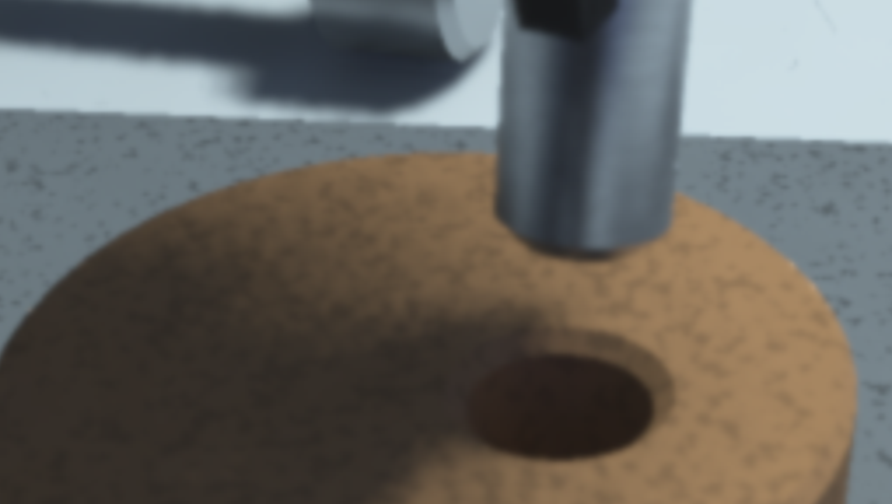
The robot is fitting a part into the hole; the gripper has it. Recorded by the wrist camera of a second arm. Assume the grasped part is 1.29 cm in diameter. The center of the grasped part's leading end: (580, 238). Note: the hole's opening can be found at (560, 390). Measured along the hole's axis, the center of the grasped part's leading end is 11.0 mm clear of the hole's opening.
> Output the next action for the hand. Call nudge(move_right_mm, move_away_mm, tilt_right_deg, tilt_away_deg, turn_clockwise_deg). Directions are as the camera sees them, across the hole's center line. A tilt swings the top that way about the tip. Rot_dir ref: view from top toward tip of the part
nudge(-1.6, -3.6, -4, -9, 0)
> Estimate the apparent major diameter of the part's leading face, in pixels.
127
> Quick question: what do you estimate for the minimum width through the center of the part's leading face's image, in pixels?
47
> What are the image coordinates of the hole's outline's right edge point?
(655, 390)
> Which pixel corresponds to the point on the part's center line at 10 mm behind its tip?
(590, 104)
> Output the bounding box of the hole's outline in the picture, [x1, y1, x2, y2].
[464, 337, 654, 448]
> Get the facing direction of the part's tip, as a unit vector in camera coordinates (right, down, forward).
[-0.06, 0.89, 0.45]
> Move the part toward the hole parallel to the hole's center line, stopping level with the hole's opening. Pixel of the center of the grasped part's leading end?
(580, 363)
